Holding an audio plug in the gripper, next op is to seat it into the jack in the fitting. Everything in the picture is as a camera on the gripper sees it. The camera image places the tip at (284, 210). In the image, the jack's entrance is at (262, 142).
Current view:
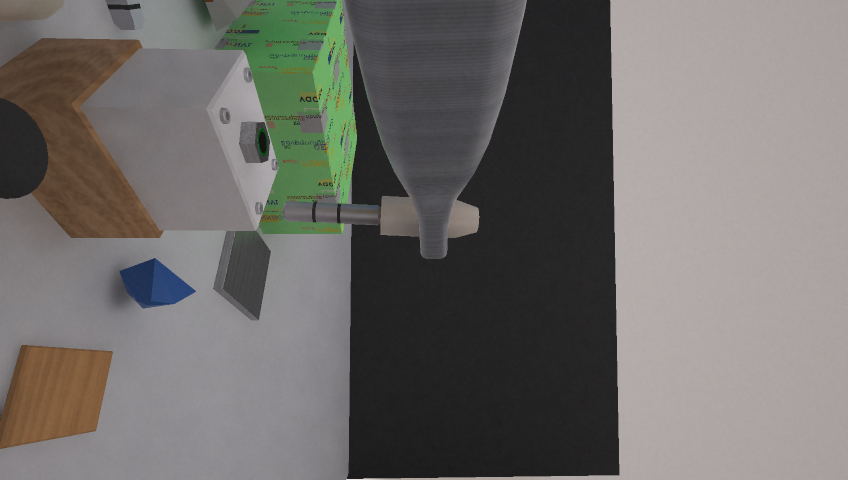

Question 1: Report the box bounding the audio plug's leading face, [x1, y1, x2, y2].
[282, 203, 286, 217]
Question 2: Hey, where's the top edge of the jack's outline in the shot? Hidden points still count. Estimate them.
(262, 131)
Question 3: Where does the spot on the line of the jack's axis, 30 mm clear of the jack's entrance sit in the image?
(355, 143)
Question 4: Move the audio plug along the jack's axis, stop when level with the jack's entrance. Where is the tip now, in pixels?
(255, 210)
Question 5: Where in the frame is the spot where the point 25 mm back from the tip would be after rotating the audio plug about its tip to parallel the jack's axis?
(365, 211)
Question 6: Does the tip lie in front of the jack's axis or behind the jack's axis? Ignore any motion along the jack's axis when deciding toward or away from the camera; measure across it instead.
In front
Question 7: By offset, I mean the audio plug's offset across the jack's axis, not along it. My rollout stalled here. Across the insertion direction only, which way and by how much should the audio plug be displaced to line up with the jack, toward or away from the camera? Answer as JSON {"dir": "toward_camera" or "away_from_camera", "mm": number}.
{"dir": "away_from_camera", "mm": 9}
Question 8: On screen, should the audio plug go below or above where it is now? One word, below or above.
above
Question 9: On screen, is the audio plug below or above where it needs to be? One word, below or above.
below
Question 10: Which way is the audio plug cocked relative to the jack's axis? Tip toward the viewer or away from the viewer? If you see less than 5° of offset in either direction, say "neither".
neither
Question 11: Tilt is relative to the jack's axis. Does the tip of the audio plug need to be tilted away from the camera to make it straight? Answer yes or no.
yes
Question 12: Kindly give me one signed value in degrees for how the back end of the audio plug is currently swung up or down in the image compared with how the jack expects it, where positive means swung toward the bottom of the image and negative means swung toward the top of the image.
+3°
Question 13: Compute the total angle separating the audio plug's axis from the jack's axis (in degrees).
4°
